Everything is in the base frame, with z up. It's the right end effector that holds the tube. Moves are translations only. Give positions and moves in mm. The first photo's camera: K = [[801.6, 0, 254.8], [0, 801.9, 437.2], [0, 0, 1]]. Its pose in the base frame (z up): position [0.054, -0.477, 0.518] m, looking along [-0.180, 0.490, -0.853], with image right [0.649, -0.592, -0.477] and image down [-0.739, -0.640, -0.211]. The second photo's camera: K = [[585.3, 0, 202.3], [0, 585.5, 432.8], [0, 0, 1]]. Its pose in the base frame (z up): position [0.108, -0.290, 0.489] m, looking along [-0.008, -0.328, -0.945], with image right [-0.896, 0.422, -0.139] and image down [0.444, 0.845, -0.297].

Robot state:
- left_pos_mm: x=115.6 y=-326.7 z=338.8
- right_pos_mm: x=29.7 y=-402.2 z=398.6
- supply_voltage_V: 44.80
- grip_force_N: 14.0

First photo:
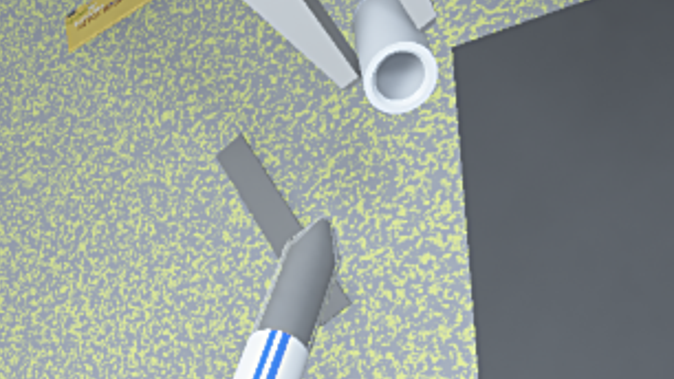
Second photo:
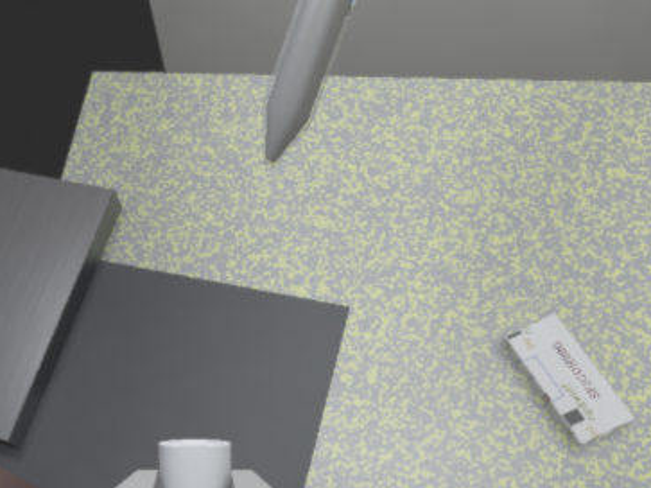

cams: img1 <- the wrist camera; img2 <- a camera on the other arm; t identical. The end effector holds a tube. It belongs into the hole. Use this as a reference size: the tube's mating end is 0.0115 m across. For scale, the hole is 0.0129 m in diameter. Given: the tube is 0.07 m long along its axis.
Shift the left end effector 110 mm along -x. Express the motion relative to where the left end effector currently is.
x=-110.0 y=0.0 z=0.0
